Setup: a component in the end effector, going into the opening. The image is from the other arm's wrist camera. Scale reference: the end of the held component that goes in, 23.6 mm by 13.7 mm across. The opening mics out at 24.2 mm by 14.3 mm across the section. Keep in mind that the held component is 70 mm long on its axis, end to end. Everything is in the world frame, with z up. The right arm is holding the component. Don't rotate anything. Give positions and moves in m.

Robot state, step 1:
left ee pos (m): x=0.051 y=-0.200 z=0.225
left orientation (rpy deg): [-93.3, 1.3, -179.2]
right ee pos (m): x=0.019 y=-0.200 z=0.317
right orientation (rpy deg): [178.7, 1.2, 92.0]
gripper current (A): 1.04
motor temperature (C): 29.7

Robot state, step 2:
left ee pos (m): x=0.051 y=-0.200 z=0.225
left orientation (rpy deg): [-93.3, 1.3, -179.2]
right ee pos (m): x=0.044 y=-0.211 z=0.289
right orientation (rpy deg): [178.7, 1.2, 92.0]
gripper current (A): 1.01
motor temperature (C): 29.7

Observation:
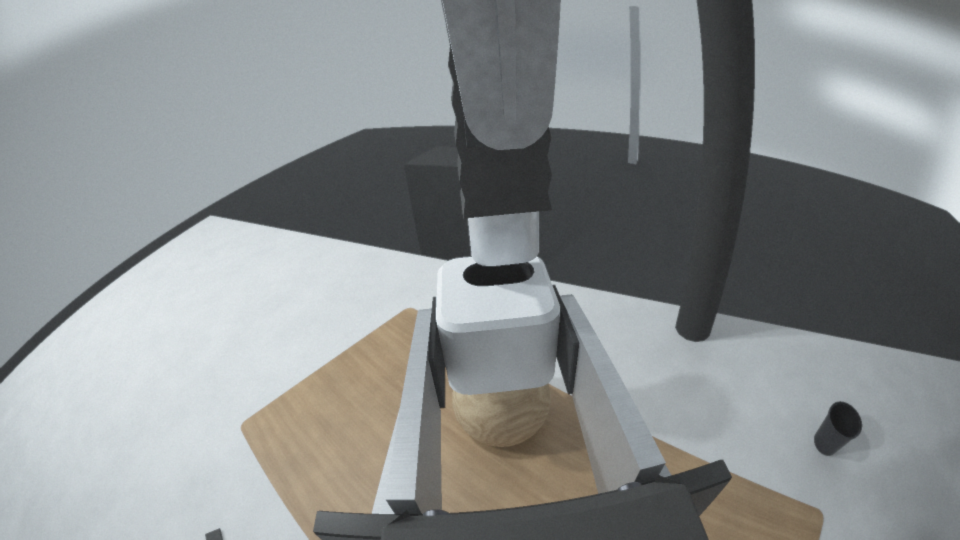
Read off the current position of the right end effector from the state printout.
x=0.044 y=-0.211 z=0.289

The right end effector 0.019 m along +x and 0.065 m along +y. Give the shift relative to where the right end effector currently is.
x=0.019 y=0.065 z=0.000

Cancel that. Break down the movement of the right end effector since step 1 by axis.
x=0.025 y=-0.011 z=-0.028
